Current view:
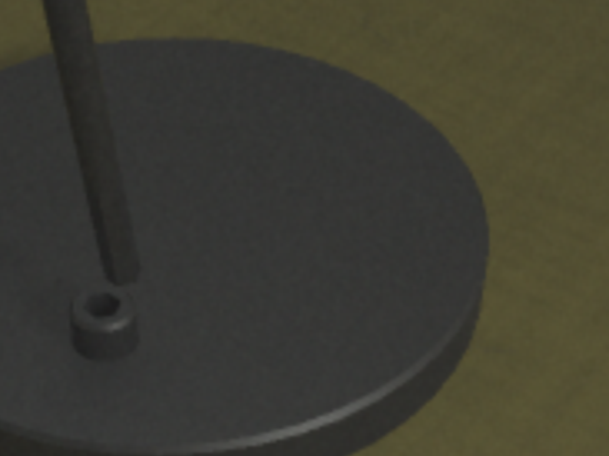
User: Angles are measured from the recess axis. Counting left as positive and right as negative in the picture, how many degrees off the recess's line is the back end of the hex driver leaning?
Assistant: 6°
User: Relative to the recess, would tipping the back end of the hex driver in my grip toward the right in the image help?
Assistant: Yes
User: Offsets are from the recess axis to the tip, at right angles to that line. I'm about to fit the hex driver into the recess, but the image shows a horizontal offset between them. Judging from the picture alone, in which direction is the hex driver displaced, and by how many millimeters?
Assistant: Right, 2 mm.
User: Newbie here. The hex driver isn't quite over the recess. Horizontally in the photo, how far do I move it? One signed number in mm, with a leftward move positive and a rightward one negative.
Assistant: +2 mm
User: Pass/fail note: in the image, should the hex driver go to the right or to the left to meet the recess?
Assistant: To the left
